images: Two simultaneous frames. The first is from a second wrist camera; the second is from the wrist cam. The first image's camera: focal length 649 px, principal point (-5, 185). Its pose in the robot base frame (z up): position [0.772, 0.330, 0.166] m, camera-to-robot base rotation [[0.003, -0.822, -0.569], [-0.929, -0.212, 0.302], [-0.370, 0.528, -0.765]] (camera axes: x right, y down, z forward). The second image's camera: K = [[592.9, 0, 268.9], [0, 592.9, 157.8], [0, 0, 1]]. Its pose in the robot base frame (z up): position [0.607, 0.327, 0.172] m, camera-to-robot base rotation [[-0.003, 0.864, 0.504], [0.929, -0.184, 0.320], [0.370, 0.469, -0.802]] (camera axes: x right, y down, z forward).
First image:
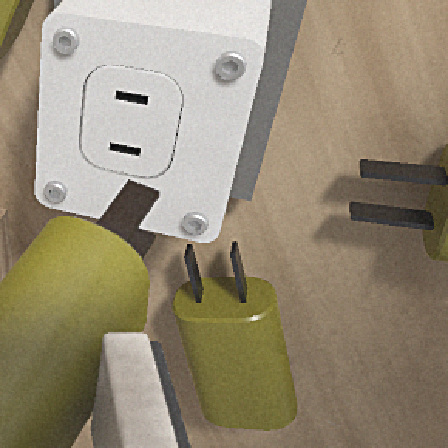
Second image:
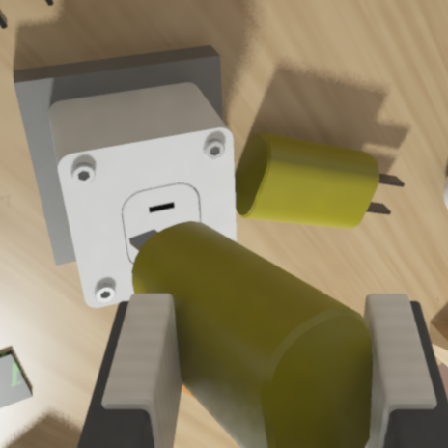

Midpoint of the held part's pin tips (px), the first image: (143, 209)
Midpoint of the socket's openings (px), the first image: (128, 124)
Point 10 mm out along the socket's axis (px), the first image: (117, 146)
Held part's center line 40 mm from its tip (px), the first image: (30, 371)
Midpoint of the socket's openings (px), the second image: (163, 226)
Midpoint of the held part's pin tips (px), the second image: (146, 260)
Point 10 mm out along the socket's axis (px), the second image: (172, 248)
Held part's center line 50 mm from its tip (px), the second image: (270, 360)
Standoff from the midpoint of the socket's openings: 20 mm
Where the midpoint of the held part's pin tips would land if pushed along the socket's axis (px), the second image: (130, 213)
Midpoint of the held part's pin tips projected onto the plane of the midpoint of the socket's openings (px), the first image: (161, 157)

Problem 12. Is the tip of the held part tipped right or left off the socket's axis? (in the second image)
Left

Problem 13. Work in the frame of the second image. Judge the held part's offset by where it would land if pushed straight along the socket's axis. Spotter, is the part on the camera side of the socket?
Yes

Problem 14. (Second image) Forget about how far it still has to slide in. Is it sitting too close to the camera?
Yes

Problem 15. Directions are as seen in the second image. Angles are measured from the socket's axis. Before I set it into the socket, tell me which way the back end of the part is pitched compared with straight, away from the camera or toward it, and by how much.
Toward the camera by 11°

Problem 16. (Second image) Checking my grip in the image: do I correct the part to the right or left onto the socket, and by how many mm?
Right, 7 mm
